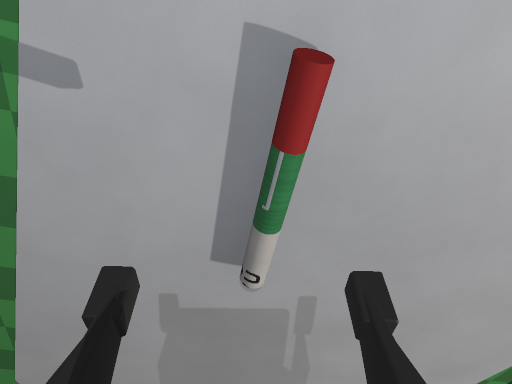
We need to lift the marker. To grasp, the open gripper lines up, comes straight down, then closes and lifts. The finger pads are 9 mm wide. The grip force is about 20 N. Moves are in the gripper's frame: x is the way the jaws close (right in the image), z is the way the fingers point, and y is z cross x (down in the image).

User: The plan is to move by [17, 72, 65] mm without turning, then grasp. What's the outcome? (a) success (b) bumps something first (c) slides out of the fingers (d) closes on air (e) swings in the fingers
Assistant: a
